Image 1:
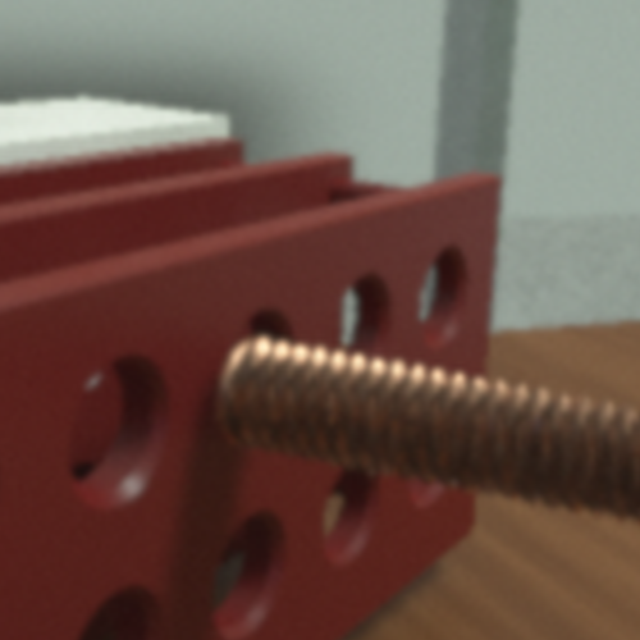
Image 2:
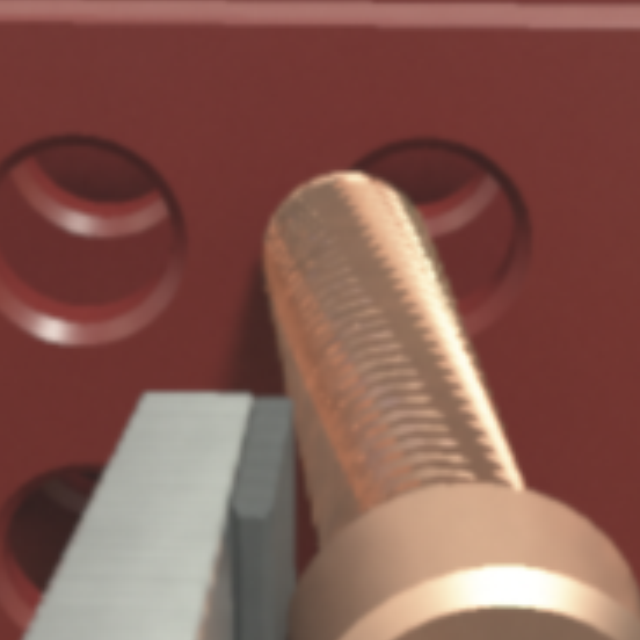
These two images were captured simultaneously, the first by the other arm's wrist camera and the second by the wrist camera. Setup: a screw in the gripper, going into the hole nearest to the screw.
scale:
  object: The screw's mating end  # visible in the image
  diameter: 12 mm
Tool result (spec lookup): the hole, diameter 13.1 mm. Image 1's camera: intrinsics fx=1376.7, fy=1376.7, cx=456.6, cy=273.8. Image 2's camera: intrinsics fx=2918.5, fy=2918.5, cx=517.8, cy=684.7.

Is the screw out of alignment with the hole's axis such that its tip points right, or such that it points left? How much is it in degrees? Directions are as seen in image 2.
4° left
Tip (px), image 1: (241, 390)
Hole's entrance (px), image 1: (259, 374)
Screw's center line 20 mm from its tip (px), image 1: (410, 423)
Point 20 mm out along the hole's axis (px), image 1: (417, 408)
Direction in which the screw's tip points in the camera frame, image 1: [-0.93, -0.14, 0.33]
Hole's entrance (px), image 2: (425, 243)
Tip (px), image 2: (344, 252)
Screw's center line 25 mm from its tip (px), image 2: (379, 370)
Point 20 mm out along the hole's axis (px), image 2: (436, 335)
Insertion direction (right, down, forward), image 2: [-0.06, -0.43, 0.90]
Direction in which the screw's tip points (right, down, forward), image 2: [-0.14, -0.43, 0.89]
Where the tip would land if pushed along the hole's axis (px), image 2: (344, 246)
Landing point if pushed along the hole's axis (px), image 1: (230, 388)
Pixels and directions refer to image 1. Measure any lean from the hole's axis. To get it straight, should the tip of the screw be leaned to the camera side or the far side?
Lean it 4° to the far side.
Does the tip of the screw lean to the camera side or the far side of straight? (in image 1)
It leans to the camera side, by 4°.
